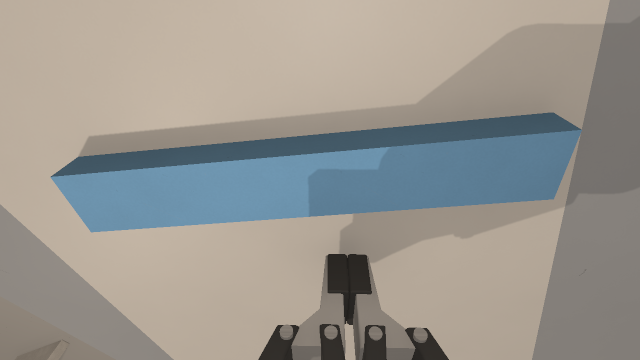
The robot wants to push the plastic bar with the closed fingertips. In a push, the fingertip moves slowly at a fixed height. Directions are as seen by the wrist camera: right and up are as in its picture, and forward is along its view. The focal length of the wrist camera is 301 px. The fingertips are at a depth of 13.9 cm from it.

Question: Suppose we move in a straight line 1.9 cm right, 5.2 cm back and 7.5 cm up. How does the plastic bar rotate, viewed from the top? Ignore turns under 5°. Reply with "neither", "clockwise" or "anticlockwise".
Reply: anticlockwise

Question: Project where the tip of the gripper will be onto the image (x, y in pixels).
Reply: [427, 64]

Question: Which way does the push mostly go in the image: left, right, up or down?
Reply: up

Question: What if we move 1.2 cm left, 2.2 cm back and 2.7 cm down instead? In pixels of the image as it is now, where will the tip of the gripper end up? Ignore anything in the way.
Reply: [318, 357]

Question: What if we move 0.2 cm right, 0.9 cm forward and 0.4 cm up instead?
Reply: [348, 257]

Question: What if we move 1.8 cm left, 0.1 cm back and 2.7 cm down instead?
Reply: [305, 331]
